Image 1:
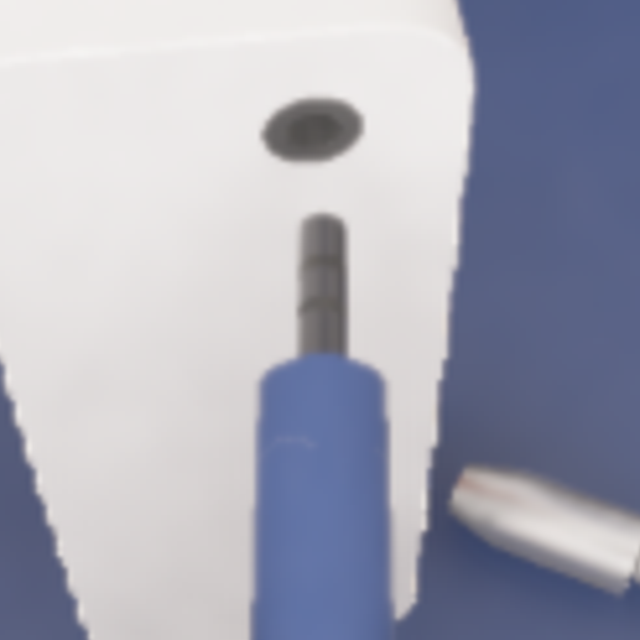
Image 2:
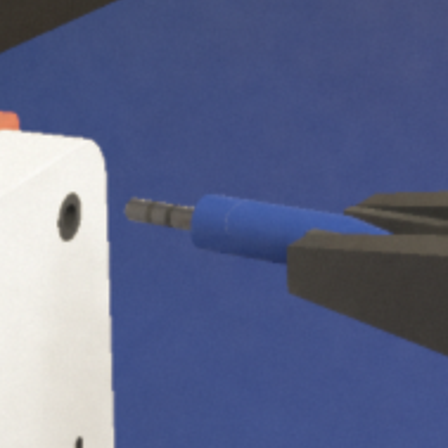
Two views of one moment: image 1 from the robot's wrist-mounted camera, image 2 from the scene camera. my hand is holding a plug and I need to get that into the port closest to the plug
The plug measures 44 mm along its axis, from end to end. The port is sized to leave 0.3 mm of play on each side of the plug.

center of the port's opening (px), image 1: [313, 130]
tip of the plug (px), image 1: [322, 222]
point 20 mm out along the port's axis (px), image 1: [350, 349]
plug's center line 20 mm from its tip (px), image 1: [322, 469]
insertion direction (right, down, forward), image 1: [-0.13, -0.66, 0.74]
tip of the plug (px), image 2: [129, 208]
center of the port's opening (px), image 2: [69, 217]
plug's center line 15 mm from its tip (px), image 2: [211, 222]
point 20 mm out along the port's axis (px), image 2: [184, 232]
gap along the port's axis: 0.0110 m
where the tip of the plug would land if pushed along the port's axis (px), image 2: [66, 200]
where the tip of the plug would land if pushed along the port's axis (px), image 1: [303, 105]
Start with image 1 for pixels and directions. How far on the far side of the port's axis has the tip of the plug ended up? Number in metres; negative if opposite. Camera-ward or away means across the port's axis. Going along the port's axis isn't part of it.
-0.0031
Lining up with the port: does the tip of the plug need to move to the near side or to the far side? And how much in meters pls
0.0031 m to the far side
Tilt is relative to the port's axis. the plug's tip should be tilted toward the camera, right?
yes
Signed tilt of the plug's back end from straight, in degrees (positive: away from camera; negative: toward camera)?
-1.9°
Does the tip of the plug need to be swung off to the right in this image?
No.
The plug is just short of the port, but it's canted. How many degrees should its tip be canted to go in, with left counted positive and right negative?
+7.3°
